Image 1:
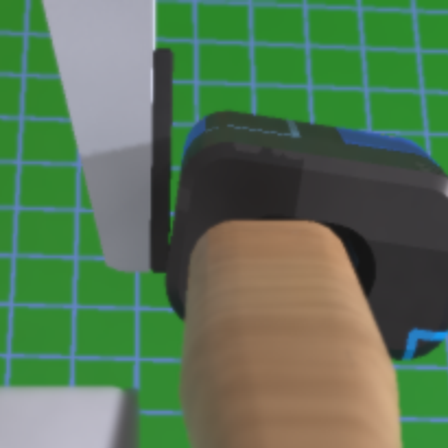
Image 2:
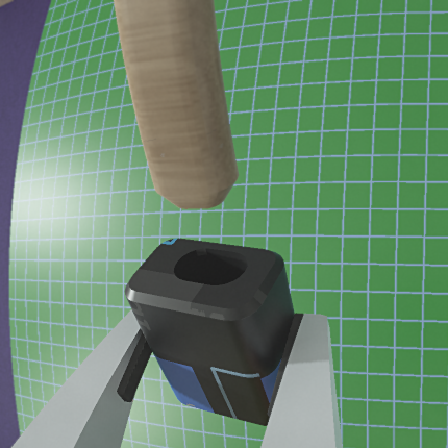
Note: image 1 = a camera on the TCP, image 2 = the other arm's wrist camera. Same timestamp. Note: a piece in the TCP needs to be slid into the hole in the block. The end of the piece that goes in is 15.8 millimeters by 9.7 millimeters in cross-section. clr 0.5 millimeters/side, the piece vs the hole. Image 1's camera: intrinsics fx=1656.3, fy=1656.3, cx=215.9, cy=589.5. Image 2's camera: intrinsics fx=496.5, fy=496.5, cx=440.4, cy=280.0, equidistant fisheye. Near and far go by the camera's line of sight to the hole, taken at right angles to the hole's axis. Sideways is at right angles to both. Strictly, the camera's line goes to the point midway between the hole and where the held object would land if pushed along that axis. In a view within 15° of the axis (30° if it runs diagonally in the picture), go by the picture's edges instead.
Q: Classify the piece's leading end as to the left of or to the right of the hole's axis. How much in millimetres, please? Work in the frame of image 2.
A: right, 1.7 mm
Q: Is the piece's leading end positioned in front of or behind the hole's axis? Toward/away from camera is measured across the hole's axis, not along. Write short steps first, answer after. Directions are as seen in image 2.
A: Leading end at (200,200), hole at (209,266)
Gap along the axis ≈ 18.2 mm
Pushed straight in, it lands at (222,279)
Its miss has a component of 16.6 px toward the viewer
Scale that way ≈ 2.94 px/mm
Offset = 16.6 / 2.94 = 5.6 mm
Answer: in front
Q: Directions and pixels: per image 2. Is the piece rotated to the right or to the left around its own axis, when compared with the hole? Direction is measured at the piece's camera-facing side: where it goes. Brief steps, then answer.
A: Across its leading end, its midline runs from (178,200) to (224,199)
Matched to the hole, that would run from (180,198) to (222,202)
So it's rolled about 9° to the right
Answer: right
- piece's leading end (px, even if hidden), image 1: (267,262)
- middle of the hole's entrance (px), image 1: (301,267)
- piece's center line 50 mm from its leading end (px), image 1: (287,387)
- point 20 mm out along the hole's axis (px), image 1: (311,304)
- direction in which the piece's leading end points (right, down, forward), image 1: [0.00, -0.37, 0.93]
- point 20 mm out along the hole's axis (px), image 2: (186,180)
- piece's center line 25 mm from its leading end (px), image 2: (172,63)
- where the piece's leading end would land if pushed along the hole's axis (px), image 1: (263,232)
